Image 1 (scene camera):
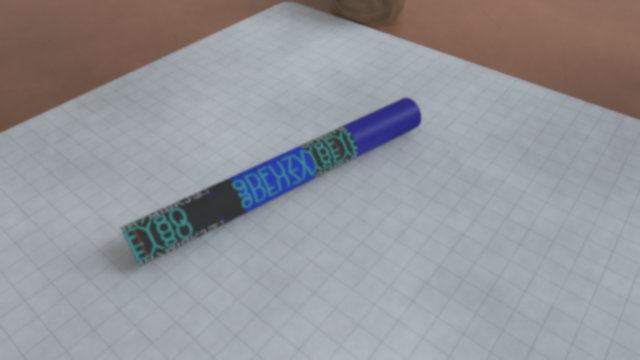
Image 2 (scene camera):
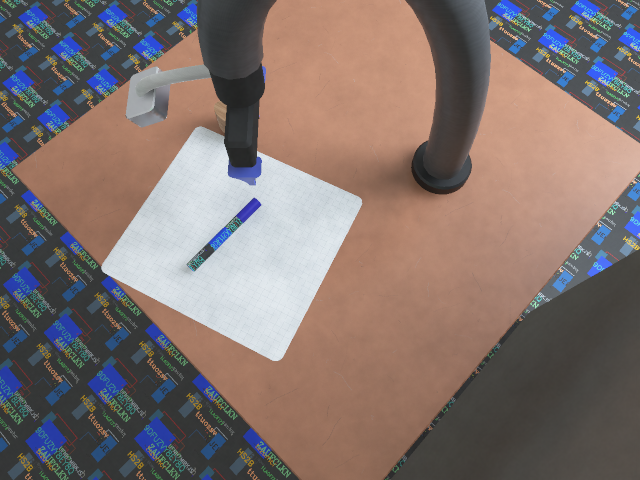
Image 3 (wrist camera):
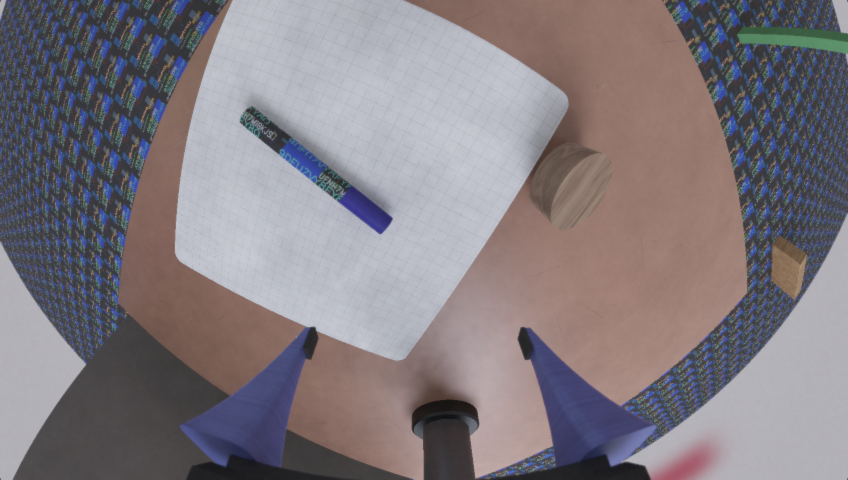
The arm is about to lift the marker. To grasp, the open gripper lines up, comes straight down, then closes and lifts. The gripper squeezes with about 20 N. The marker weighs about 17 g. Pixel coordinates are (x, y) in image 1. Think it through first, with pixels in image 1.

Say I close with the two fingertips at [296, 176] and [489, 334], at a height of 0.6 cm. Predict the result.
Way in: a finger hits the marker at [297, 153].
Answer: A finger hits the marker on the way in.
